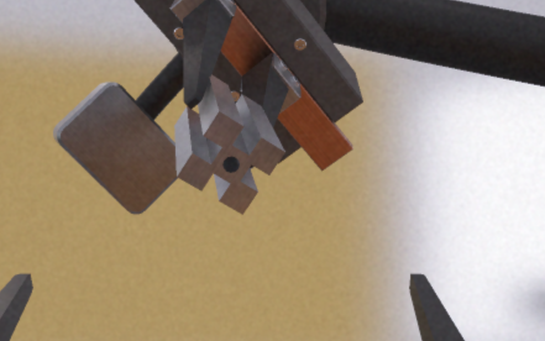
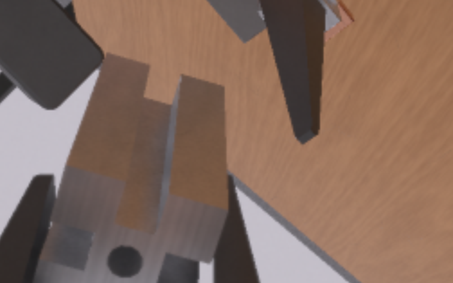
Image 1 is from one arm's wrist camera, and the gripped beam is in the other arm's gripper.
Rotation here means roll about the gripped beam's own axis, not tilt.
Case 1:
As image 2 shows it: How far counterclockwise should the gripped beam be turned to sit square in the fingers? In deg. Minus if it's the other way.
17
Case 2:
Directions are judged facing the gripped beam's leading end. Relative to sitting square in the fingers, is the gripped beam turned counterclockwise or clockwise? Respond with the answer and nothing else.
Counterclockwise
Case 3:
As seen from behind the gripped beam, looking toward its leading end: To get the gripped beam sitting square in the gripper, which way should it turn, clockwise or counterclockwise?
Counterclockwise
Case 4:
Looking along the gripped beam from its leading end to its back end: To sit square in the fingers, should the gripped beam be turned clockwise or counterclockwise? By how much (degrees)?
17 degrees clockwise
